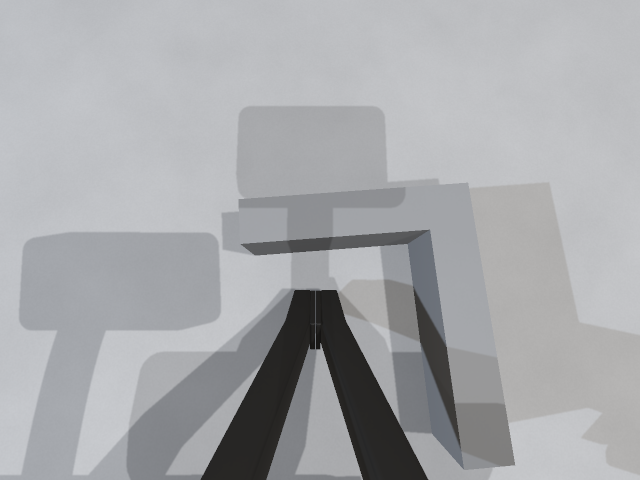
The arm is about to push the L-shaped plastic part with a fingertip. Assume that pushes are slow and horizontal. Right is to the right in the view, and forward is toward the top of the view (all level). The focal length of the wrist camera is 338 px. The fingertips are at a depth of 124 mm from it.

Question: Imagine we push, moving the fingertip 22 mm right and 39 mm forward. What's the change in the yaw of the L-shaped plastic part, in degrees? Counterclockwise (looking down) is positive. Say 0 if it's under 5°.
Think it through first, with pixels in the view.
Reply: The push goes from [315, 302] to [372, 200].
In the view, it goes mostly up.
The center of mass is at [398, 275].
The push's line passes left of the center of mass.
Pushing up, left of the center of mass, turns it clockwise.
Answer: -23
